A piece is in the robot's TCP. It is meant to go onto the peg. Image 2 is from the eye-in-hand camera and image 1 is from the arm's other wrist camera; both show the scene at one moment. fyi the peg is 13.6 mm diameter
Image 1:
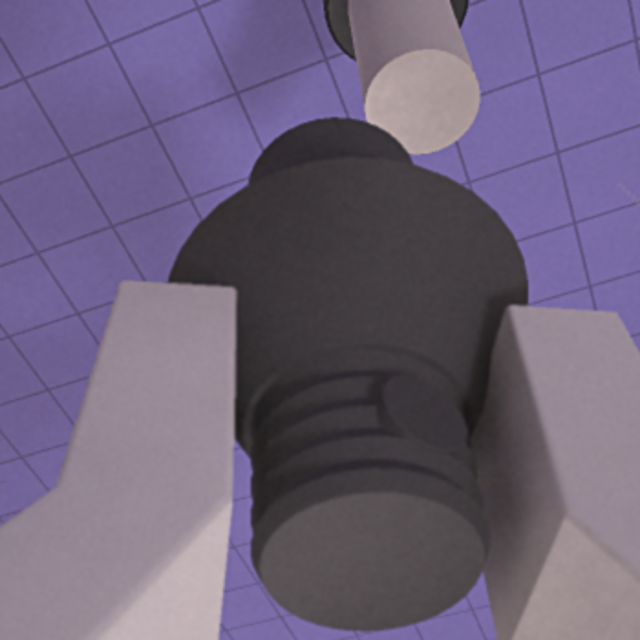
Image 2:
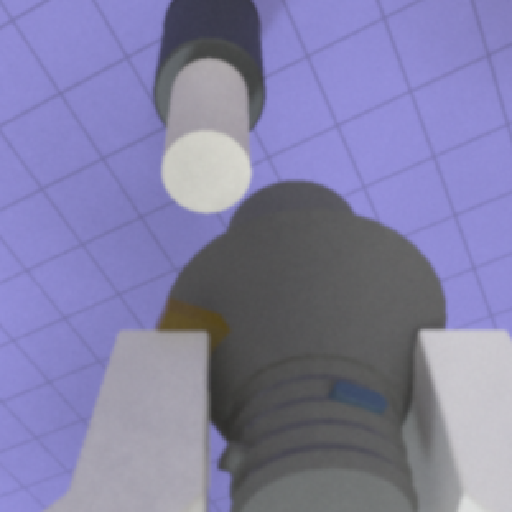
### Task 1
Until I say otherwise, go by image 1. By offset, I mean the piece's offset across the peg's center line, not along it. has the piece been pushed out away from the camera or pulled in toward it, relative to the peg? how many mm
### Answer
pulled in toward the camera, 3.1 mm
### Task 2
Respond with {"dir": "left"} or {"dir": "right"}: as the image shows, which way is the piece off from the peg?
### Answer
{"dir": "left"}
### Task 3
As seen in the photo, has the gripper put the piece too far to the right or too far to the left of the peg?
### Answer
It has put it too far to the left.
